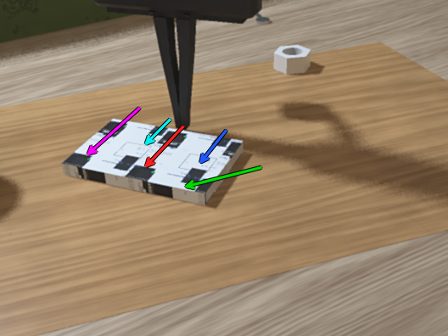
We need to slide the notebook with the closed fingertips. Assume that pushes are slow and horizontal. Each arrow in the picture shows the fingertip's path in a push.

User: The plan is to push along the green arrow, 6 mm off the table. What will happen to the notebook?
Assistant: It slides, and turns clockwise by about 20° (seen from above).
